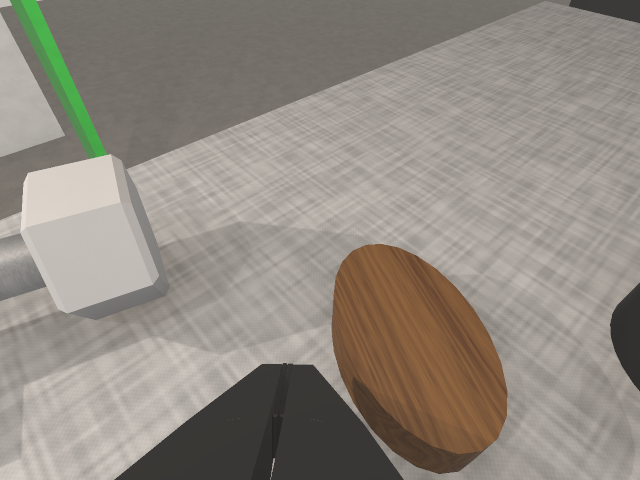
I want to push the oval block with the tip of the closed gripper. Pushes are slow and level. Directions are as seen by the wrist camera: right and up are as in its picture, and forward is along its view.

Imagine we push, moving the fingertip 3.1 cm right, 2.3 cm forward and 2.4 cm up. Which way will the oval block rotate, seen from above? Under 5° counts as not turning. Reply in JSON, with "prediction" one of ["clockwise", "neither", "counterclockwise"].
{"prediction": "clockwise"}

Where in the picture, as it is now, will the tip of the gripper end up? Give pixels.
(367, 302)
